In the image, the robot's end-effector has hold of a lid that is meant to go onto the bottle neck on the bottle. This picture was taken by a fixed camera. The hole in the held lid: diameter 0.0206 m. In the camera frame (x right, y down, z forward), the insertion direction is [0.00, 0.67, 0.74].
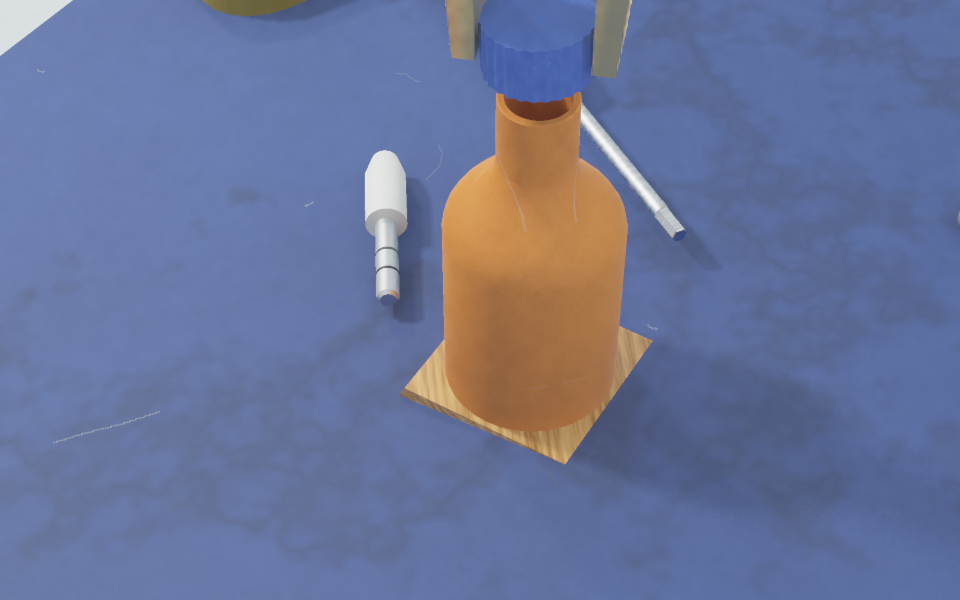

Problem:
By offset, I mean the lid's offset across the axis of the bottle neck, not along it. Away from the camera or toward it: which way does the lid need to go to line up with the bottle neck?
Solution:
away
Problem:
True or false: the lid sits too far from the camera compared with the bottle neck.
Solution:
False
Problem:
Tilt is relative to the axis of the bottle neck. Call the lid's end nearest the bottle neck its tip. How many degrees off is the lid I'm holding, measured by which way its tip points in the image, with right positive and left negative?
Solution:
2°
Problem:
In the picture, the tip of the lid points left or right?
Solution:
right
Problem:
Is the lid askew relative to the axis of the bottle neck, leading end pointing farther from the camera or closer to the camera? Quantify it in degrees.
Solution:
3° closer
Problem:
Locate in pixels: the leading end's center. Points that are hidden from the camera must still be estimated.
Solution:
(539, 65)
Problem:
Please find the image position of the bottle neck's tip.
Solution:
(538, 97)
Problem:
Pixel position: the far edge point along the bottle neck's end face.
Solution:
(539, 69)
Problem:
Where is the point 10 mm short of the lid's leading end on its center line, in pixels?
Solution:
(538, 28)
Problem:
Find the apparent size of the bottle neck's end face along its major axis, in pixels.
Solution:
86
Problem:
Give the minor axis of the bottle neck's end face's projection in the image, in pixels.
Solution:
57
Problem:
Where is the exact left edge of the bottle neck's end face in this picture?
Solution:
(496, 95)
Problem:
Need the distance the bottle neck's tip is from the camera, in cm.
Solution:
39.4 cm
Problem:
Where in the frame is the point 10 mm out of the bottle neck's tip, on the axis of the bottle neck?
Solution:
(540, 62)
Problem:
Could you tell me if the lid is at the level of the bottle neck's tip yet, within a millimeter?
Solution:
no
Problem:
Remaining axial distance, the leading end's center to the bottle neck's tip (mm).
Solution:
9.7 mm
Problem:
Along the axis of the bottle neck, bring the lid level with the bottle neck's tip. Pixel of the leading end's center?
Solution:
(537, 99)
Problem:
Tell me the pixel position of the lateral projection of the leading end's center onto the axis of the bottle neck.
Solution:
(539, 63)
